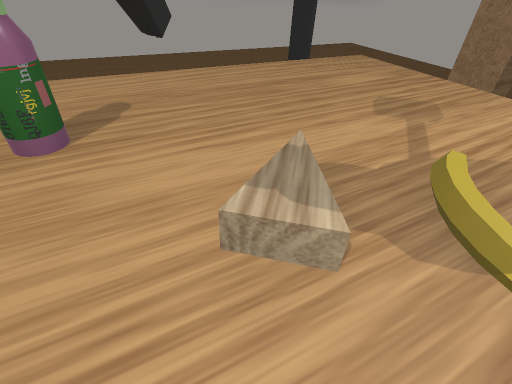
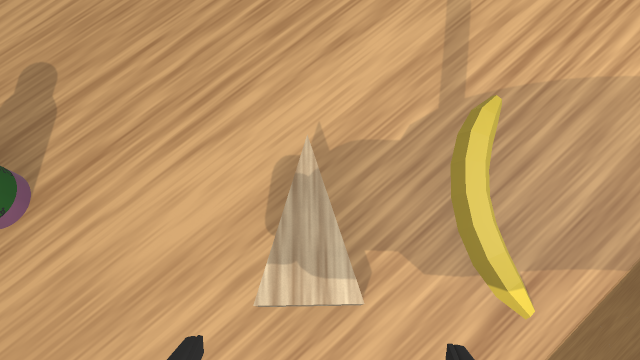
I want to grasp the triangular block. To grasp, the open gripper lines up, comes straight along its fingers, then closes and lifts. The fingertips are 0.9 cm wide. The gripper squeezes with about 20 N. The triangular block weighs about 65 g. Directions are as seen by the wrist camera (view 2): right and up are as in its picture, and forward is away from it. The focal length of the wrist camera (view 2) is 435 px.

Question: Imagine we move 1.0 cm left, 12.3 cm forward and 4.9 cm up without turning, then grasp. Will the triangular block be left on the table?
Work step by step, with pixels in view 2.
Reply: Open fingertips: [236, 204] and [378, 208]
Their height above the table: 1.0 cm
Way in: clear.
The fingers overlap it by 2.7 cm from their tips.
Width at the pads: 3.7 cm
Once gripped, the pads press on it about 20° from head-on.
Weight: about 65 g
Center of mass: [309, 247]
The pads can hold that.
Answer: No
